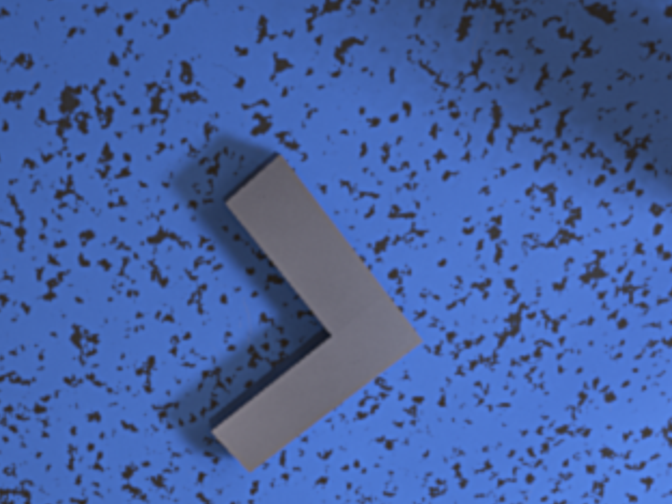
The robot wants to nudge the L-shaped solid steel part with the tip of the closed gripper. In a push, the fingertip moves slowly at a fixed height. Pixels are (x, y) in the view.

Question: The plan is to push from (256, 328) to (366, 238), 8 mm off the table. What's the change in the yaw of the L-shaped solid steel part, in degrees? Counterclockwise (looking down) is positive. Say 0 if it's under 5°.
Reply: -16
